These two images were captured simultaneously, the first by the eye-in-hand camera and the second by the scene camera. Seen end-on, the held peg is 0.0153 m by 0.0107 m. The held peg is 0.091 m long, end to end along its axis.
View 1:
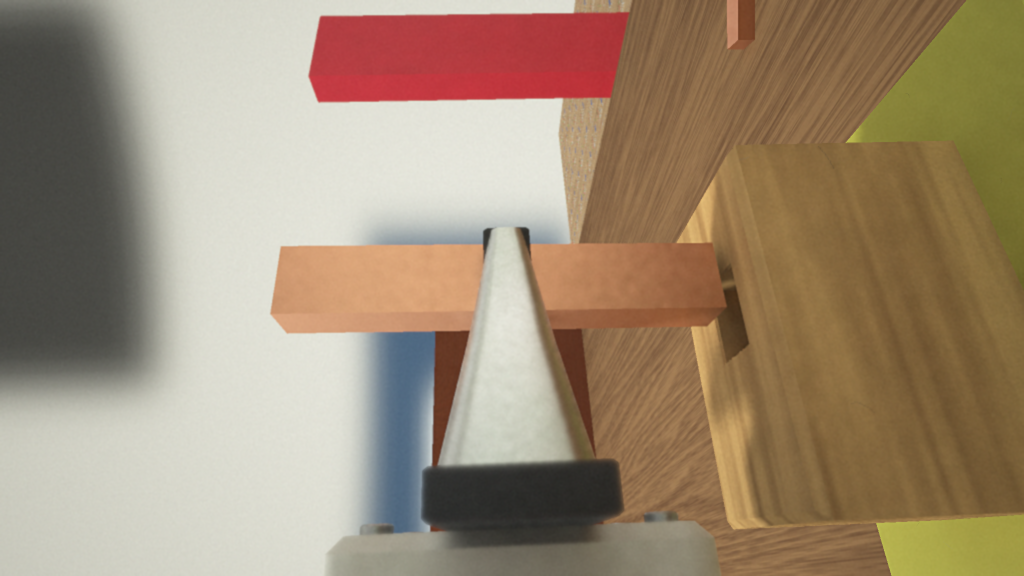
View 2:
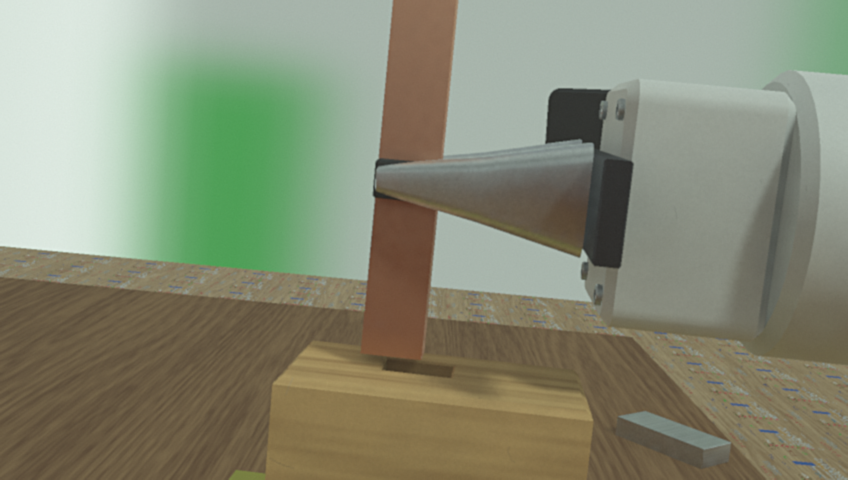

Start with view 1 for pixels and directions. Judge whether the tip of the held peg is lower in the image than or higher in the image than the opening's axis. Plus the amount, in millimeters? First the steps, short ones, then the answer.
Tip at (709, 285), opening at (727, 315)
Gap along the axis ≈ 2.8 mm
Pushed straight in, it lands at (722, 284)
Its miss has a component of 30.5 px up in the image
Scale that way ≈ 4.58 px/mm
Offset = 30.5 / 4.58 = 6.7 mm
So: higher, 6.7 mm

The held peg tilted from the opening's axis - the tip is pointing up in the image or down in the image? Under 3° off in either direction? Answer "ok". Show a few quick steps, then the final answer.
Tip at (709, 285)
50 mm back along its center line: (482, 287)
If it were straight, that would be at (482, 291)
The difference has a component of 3.5 px up in the image
At about 4.64 px/mm, that's 3.5 / 4.64 = 0.8 mm
Its tail end leans asin(0.8 / 50) = 1° that way, so its tip points down in the image
So: ok

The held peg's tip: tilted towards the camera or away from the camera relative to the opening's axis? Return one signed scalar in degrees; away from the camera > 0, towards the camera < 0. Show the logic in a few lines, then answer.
If it were straight, the held peg would be seen about 68° from end-on
It's seen about 67° from end-on
Its tail end leans 68 - 67 = 1° towards the camera, so its tip points away from the camera
So: 1

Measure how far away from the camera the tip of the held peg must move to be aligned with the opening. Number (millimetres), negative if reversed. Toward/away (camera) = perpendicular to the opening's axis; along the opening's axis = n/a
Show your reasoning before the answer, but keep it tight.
View 1: tip at (709, 285), opening at (727, 315)
View 2: tip at (393, 352), opening at (418, 367)
Let g be the gap along the axis, d the offset away from view 1's camera, and s the offset downward in view 1
s ≈ -6.6 mm
In view 1 it looks 3.2 mm out along the axis: 0.92 g + 0.39 d + 0.01 s = 3.2
In view 2 it looks 3.1 mm out along the axis: 0.97 g - 0.22 d - 0.11 s = 3.1
Solving: g = 2.8 mm, d = 1.7 mm
So: -1.7
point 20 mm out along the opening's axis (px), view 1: (635, 317)
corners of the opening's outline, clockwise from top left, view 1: (730, 265), (748, 343), (724, 362), (709, 291)
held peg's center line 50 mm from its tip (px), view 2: (411, 156)
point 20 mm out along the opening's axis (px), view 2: (425, 289)
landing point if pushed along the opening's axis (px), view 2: (392, 363)
